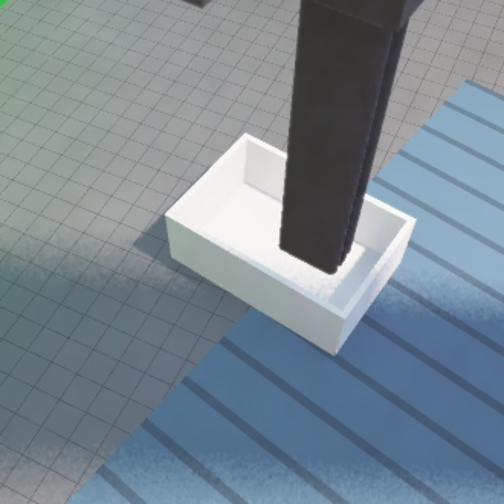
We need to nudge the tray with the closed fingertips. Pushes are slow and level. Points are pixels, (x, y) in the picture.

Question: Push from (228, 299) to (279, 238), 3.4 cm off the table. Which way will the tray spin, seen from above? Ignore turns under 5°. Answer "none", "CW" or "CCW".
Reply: none
